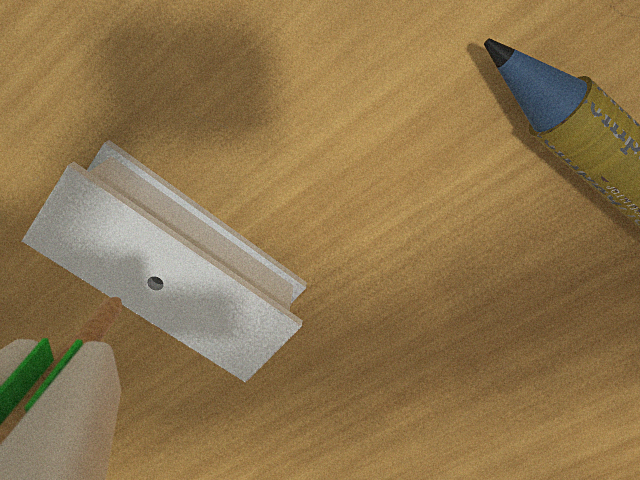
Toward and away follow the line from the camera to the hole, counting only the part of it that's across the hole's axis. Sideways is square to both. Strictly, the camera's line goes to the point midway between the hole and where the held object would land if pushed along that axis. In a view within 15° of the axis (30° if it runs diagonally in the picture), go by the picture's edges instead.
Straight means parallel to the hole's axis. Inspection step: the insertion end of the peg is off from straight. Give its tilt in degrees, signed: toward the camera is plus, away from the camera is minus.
-6°
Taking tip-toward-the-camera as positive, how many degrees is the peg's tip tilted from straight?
-6 degrees
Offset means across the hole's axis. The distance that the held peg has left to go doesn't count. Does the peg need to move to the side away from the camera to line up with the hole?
Yes
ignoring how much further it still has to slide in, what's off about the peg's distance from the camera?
it's too close
